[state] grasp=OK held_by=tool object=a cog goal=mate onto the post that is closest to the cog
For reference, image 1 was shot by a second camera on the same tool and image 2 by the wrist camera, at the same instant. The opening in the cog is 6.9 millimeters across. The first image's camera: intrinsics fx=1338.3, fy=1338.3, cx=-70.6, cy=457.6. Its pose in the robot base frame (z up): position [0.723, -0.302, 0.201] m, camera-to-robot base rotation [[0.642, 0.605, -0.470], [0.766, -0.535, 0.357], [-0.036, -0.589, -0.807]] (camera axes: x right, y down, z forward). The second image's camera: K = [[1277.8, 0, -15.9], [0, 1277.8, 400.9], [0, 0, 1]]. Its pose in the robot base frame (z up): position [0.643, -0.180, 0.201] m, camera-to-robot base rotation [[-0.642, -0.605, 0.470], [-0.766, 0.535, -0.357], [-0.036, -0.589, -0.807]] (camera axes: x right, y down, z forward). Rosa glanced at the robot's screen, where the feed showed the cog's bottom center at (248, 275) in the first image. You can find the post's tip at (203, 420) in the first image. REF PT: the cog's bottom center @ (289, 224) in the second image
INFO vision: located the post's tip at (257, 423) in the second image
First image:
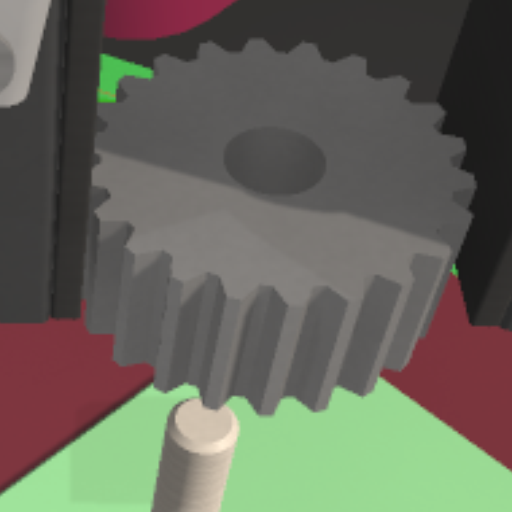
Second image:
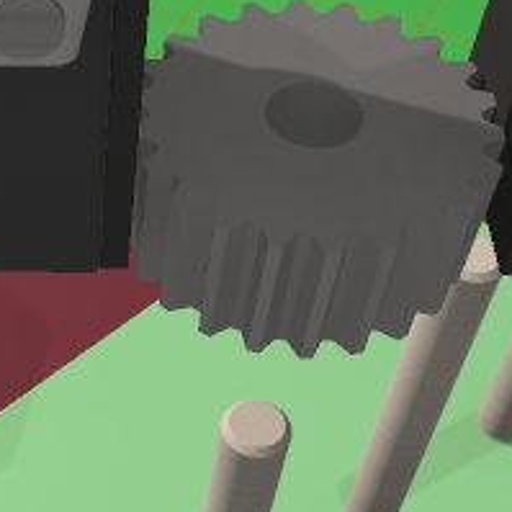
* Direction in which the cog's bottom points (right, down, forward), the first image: [0.04, 0.59, 0.81]
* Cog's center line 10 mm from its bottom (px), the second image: (311, 127)
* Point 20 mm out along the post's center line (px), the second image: (292, 275)
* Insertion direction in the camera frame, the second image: [0.04, 0.59, 0.81]
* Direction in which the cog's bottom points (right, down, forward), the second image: [0.04, 0.59, 0.81]
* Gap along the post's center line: 22 mm
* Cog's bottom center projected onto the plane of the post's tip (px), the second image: (251, 392)
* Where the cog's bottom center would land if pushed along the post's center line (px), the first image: (209, 451)
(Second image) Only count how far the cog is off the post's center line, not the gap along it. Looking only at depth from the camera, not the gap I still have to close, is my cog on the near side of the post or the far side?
It's on the far side.
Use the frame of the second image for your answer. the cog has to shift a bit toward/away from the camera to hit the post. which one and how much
toward, 3 mm
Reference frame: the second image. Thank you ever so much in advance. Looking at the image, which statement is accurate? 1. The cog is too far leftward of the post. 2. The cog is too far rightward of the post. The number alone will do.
1
